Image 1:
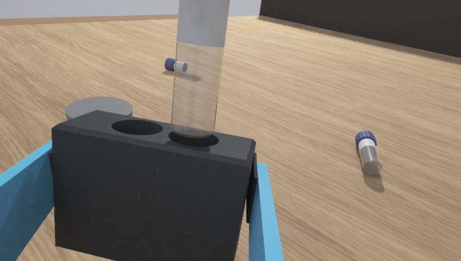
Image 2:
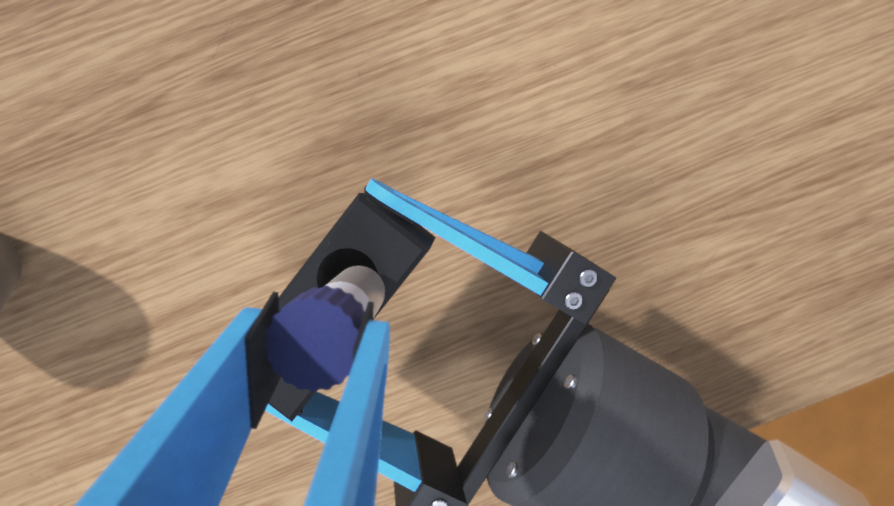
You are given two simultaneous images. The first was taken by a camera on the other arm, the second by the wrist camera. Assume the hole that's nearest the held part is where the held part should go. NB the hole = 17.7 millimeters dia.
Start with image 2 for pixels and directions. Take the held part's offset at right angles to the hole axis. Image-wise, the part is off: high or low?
Low
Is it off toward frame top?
No
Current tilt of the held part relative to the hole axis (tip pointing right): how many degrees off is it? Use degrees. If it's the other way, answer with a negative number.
-0.3
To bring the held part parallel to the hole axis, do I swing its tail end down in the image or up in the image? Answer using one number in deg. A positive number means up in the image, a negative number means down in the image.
+1.2
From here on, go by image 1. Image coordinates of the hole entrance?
[193, 137]
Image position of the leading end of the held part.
[192, 131]
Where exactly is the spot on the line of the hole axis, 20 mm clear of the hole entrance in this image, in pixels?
[200, 80]
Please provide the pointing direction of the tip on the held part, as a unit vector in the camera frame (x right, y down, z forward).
[-0.12, 0.94, 0.32]
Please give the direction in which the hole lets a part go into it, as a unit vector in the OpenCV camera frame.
[-0.14, 0.94, 0.31]
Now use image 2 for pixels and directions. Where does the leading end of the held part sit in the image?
[359, 290]
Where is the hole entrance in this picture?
[347, 279]
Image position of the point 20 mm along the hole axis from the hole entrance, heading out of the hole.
[333, 290]
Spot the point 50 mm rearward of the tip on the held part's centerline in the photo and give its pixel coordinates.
[320, 336]
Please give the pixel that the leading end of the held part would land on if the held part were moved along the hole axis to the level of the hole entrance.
[361, 288]
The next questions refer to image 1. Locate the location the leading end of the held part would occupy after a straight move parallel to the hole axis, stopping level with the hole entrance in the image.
[191, 141]
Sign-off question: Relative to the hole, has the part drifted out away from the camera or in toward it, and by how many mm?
In toward the camera, 5 mm
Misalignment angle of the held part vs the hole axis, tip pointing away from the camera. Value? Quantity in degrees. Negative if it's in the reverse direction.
+0.8
